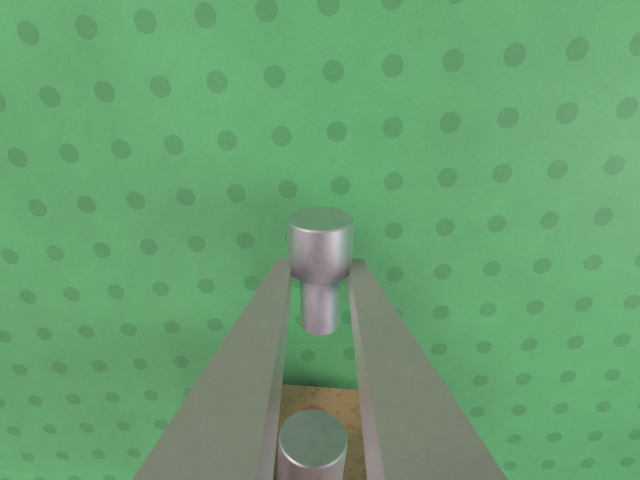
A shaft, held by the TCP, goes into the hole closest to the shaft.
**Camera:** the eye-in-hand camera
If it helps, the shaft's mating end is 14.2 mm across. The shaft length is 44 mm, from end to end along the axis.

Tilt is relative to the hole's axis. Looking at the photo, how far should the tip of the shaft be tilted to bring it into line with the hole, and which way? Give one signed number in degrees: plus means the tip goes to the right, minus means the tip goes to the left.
-4°

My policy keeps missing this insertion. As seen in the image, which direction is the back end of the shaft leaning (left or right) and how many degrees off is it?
Left, 4 degrees

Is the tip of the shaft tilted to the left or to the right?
The tip is tilted to the right.

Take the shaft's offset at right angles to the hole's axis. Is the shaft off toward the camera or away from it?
away

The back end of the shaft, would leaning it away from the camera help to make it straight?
Yes

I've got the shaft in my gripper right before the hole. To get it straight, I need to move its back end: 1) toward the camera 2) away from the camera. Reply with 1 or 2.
2
